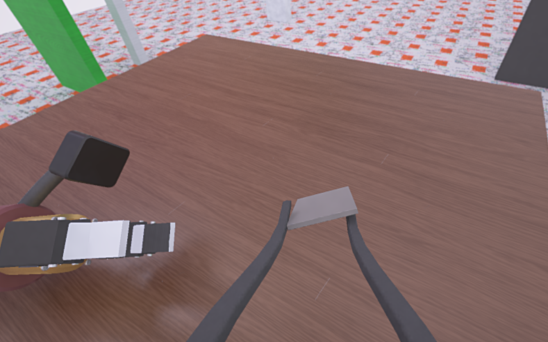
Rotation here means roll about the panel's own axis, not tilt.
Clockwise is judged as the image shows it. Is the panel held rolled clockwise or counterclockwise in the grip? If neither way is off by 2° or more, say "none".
counterclockwise
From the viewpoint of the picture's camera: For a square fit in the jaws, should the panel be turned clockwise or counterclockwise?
clockwise
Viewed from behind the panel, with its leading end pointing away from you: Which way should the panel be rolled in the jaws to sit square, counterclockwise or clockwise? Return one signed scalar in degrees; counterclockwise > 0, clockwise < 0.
-17.3
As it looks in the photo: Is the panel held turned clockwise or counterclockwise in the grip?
counterclockwise
